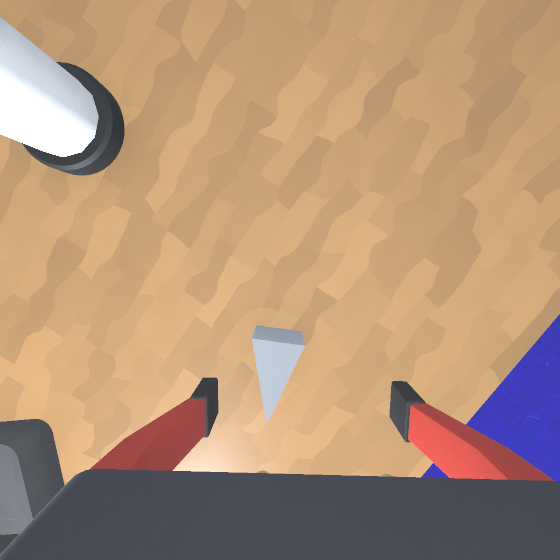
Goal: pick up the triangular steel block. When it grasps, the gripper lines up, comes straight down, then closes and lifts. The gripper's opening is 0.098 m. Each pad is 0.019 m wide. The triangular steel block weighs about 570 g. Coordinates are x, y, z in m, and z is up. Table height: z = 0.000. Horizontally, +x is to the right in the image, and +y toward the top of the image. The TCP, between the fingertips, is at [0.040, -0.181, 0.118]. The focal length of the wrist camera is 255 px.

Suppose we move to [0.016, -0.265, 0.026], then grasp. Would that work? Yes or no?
No

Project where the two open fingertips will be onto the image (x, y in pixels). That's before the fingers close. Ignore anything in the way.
[221, 422] and [322, 424]

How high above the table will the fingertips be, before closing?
0.026 m

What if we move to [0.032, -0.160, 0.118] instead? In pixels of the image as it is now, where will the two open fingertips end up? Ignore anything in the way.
[204, 359] and [378, 362]

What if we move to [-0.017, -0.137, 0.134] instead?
[94, 329] and [291, 332]

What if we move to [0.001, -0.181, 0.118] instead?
[151, 394] and [321, 398]

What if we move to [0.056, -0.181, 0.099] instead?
[250, 379] and [403, 382]

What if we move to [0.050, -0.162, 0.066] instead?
[248, 333] and [376, 335]

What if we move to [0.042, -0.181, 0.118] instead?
[221, 395] and [393, 399]

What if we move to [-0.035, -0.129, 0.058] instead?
[142, 289] and [266, 291]

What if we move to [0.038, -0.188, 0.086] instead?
[228, 378] and [368, 381]
